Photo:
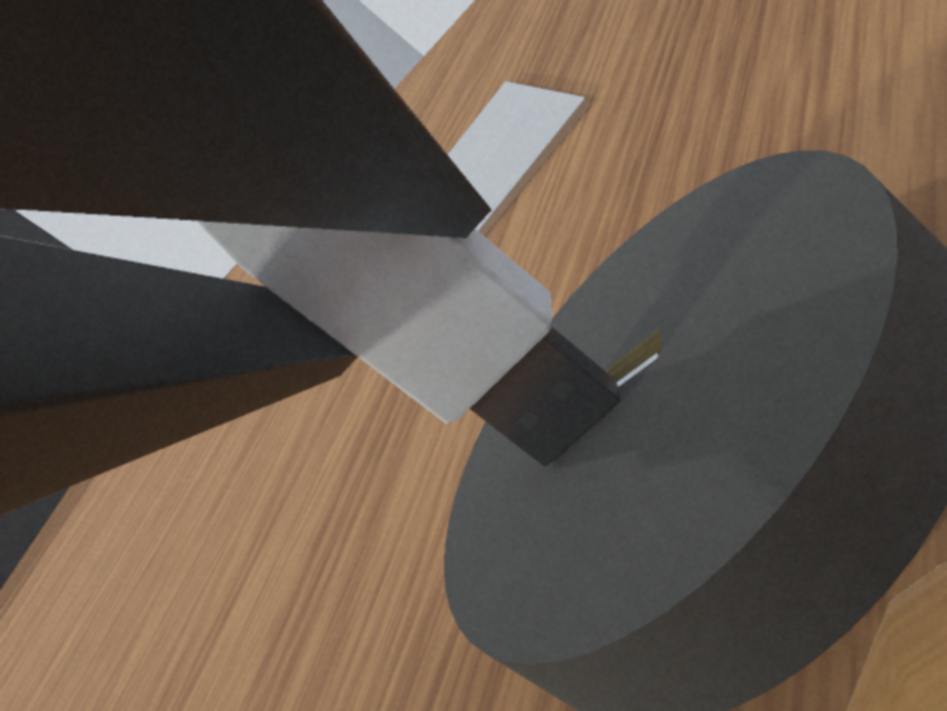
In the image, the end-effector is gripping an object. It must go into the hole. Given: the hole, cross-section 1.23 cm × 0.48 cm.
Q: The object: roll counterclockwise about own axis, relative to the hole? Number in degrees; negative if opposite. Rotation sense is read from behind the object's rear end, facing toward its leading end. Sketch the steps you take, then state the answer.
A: Across its leading end, its midline runs from x=544, y=457 to x=620, y=390
Matched to the hole, that would run from x=545, y=451 to x=620, y=396
So it's rolled about 12° counterclockwise
=> 12
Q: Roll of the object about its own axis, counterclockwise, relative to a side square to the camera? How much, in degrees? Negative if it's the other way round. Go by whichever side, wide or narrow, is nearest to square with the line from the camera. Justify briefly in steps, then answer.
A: Across its leading end, its midline runs from x=544, y=457 to x=620, y=390
Square to the camera, that would run from x=547, y=466 to x=615, y=382
So it's rolled about 22° clockwise
=> -22
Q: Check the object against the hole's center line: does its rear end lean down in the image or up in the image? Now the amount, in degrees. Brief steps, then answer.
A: Leading end at x=581, y=424
30 mm back along its center line: x=371, y=256
If it were straight, that would be at x=367, y=264
The difference has a component of 7.9 px up in the image
At about 9.77 px/mm, that's 7.9 / 9.77 = 0.8 mm
Its rear end leans asin(0.8 / 30) = 2° that way, so its leading end points down in the image
=> up, 2°
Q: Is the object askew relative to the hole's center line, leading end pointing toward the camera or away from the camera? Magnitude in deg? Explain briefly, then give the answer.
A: Leading end at x=581, y=424
30 mm back along its center line: x=371, y=256
If it were straight, that would be at x=367, y=264
The difference has a component of 2.1 px away from the camera
At about 1.76 px/mm, that's 2.1 / 1.76 = 1.2 mm
Its rear end leans asin(1.2 / 30) = 2° that way, so its leading end points toward the camera
=> toward, 2°
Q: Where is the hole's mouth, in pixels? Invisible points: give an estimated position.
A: x=620, y=371
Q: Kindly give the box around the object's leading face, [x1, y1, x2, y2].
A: [544, 380, 622, 469]
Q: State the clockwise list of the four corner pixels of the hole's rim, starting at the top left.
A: x=583, y=386, x=660, y=327, x=661, y=354, x=580, y=413
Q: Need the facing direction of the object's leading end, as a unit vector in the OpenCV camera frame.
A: [0.75, 0.60, 0.28]
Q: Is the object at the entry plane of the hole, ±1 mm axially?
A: yes
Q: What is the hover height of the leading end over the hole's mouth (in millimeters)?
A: 0.3 mm
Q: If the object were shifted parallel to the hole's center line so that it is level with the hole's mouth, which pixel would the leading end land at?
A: x=583, y=426
